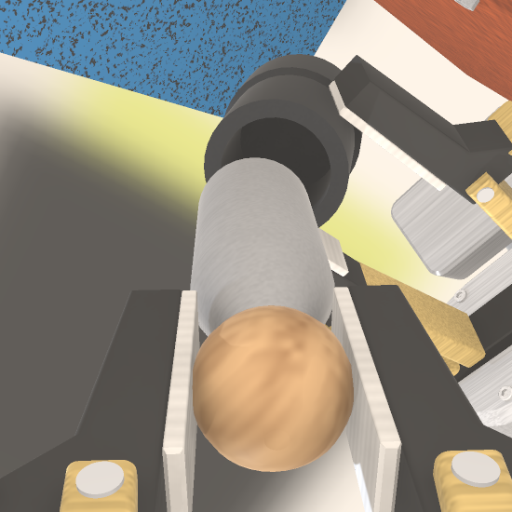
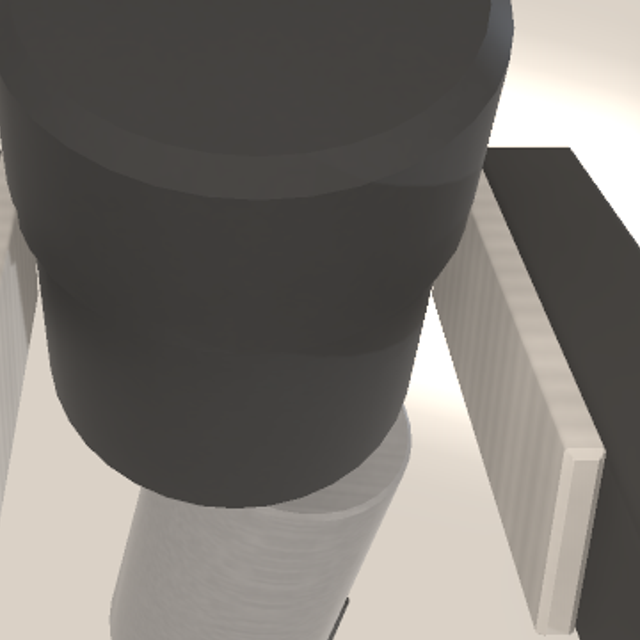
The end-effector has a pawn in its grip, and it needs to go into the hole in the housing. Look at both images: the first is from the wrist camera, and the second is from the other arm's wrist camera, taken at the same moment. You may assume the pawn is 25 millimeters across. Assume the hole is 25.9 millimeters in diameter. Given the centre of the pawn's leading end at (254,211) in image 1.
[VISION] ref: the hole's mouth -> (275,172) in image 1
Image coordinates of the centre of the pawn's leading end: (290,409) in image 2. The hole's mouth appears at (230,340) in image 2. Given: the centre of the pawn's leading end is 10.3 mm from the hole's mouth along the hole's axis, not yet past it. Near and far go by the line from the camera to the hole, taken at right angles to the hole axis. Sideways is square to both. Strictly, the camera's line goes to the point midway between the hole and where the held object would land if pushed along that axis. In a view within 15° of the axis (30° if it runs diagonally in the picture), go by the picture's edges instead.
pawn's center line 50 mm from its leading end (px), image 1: (265,321)
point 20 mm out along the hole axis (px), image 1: (260,205)
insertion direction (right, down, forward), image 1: [0.18, -0.47, 0.86]
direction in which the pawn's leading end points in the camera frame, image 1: [-0.03, -0.44, 0.90]
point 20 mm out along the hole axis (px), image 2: (224,446)
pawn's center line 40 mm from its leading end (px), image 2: (215,622)
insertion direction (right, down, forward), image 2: [0.00, -0.68, -0.74]
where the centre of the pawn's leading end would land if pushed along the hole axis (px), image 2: (297,352)
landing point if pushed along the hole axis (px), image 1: (261,194)
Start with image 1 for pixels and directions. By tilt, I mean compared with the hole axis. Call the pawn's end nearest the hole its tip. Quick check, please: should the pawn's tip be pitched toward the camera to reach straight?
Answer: Yes
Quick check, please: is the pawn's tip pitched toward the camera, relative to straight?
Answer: No
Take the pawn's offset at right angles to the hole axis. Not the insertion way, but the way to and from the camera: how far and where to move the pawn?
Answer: 6 mm closer to the camera
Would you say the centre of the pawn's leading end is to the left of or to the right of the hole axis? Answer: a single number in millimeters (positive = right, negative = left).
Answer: -1
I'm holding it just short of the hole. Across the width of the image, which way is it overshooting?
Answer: To the left.
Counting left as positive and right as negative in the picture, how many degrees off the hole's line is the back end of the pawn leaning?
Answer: -10°
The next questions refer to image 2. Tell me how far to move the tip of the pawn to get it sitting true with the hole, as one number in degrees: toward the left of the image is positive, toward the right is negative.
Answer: 9°
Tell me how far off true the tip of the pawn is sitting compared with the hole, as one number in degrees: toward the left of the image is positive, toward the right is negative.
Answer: -9°
